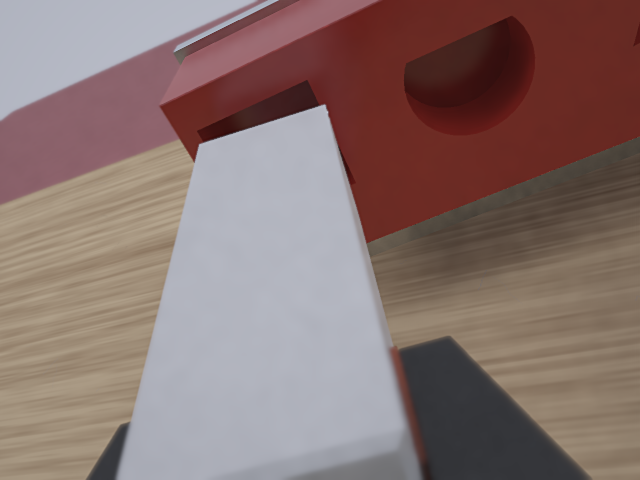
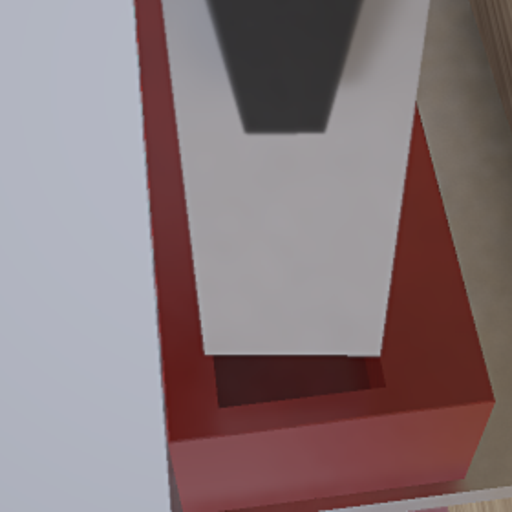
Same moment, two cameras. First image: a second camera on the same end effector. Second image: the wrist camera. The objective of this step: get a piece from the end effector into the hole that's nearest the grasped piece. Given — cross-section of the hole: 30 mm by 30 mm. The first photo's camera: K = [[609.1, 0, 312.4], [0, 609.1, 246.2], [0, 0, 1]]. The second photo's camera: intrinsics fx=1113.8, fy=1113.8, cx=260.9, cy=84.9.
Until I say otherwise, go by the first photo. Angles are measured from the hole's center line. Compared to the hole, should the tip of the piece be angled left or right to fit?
Right.

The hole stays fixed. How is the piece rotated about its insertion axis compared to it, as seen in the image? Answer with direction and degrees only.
clockwise 8 degrees

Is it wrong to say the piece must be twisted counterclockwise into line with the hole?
No

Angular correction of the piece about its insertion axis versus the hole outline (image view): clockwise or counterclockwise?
counterclockwise

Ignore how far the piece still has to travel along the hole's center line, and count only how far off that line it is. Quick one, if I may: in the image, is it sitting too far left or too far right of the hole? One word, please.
right

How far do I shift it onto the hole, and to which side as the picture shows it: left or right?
1.2 mm to the left

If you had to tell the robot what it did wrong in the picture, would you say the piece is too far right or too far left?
I'd say it's too far right.
